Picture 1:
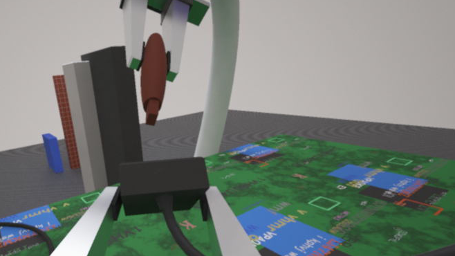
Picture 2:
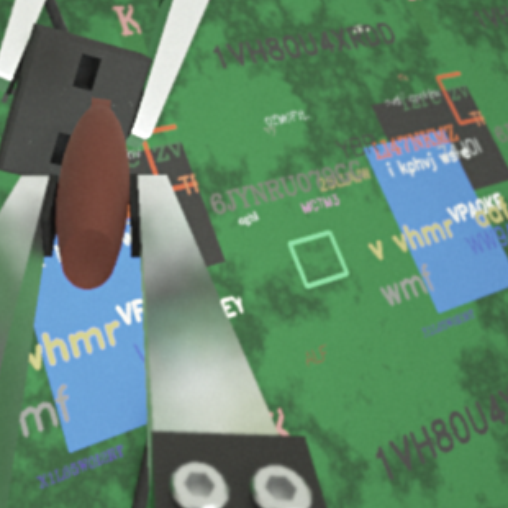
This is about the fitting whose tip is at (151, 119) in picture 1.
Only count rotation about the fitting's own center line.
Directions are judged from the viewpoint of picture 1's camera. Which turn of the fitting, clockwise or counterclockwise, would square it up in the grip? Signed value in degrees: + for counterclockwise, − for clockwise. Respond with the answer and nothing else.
-9
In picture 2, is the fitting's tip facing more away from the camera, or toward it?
away
